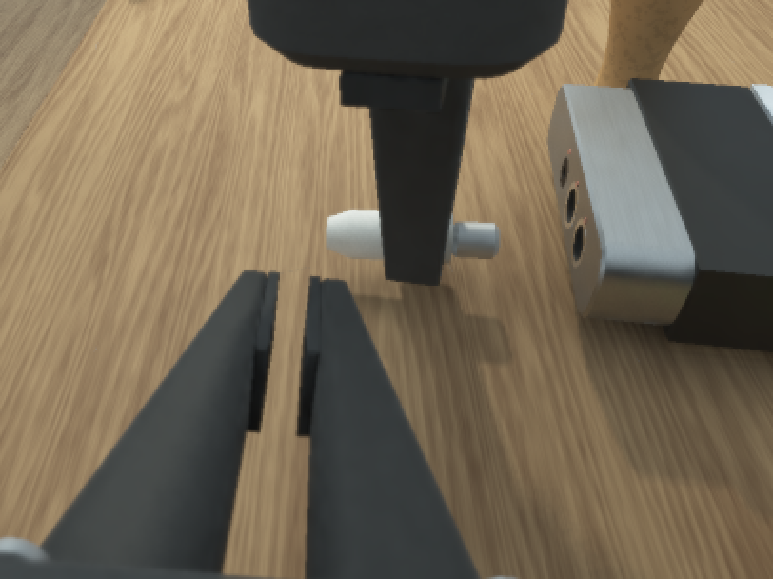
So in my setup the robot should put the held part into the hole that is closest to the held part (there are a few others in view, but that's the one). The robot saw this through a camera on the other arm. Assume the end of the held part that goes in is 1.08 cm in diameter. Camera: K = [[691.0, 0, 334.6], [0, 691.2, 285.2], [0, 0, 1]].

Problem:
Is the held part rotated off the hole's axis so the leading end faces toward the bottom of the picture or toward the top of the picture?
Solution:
Up

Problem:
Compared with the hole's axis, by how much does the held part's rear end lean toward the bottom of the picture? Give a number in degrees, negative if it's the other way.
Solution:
2.6

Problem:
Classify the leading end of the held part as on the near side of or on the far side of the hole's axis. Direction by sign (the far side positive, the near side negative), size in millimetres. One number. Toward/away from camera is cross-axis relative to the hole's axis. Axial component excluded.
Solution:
-0.8

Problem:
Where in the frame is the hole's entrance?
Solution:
(578, 243)

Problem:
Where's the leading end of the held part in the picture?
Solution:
(498, 241)

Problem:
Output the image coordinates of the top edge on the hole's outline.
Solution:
(580, 224)

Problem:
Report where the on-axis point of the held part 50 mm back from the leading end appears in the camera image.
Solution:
(332, 233)

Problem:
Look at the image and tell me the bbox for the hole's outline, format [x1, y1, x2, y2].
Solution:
[573, 224, 584, 261]

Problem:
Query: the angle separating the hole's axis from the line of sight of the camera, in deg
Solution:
75.4°

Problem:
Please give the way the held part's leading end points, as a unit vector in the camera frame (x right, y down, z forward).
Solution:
[1.00, 0.06, -0.08]

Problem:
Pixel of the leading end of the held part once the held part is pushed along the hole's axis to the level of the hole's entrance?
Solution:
(578, 249)
